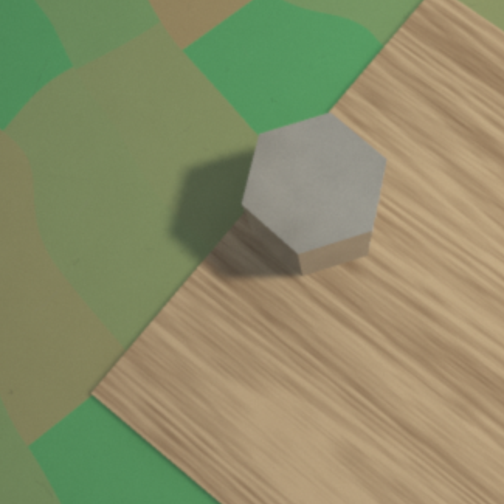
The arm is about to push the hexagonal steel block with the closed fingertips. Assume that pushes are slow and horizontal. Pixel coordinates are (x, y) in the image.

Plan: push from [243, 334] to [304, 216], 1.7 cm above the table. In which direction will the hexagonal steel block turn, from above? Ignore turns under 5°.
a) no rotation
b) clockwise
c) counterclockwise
a
